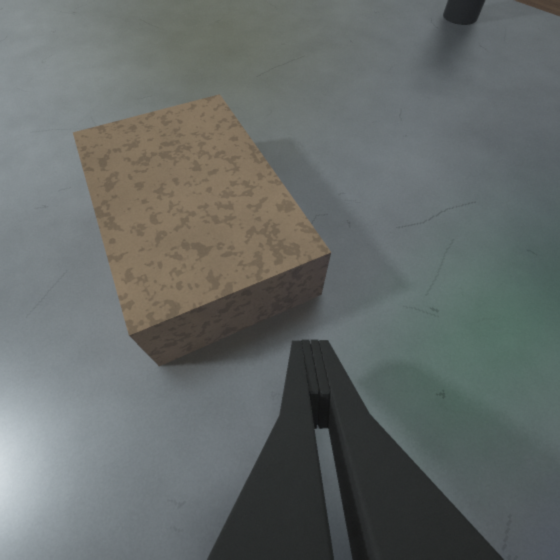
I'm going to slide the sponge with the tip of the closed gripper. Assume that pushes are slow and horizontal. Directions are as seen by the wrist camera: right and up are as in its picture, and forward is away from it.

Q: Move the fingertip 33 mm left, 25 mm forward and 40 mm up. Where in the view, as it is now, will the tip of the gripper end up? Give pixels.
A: [217, 234]

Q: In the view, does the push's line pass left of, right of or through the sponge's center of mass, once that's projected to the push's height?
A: Through it

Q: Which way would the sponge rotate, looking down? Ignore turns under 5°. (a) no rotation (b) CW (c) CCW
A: a

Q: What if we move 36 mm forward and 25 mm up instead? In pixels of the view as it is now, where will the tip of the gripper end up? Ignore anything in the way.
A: [301, 273]

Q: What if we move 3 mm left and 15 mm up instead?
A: [301, 306]

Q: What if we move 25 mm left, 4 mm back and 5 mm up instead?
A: [227, 342]
